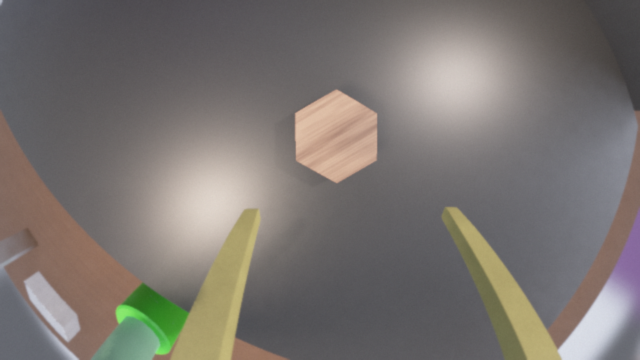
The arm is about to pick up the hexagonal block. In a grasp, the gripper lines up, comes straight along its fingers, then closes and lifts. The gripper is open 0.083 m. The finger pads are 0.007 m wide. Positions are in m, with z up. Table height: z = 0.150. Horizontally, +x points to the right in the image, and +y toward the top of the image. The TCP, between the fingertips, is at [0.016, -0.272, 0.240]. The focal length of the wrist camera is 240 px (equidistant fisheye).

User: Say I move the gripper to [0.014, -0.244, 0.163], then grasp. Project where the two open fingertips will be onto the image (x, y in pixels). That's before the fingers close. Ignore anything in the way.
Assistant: [279, 138] and [393, 140]

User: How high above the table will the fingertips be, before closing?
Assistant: 0.013 m

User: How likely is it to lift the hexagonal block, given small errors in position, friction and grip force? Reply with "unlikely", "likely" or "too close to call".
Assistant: likely
